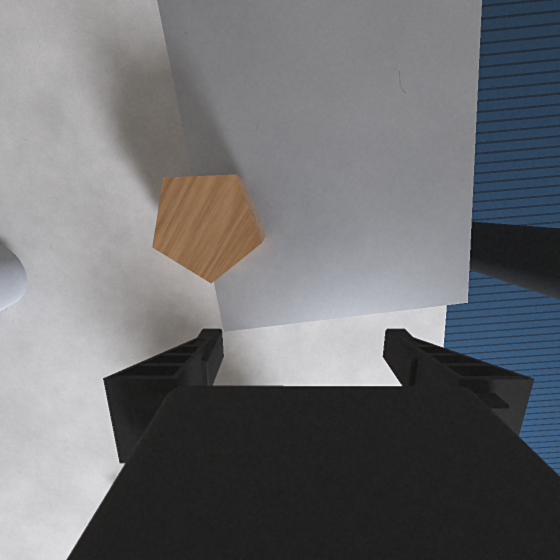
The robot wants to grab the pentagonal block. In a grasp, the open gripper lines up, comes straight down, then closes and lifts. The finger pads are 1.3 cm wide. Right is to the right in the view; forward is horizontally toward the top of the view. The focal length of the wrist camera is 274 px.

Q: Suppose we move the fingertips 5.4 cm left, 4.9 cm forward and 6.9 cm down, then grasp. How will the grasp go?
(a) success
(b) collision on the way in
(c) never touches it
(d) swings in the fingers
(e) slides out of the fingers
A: a

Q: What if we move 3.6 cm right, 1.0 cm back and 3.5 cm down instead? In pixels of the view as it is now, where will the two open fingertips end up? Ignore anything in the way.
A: (295, 330) and (421, 330)

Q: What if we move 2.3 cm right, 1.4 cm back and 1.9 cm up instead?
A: (271, 395) and (453, 395)

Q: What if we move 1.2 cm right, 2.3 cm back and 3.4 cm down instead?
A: (256, 351) and (380, 351)

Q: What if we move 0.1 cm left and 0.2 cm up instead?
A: (220, 345) and (383, 345)

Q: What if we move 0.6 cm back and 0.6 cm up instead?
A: (221, 361) and (387, 361)

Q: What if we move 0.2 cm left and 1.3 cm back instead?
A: (221, 367) and (377, 367)
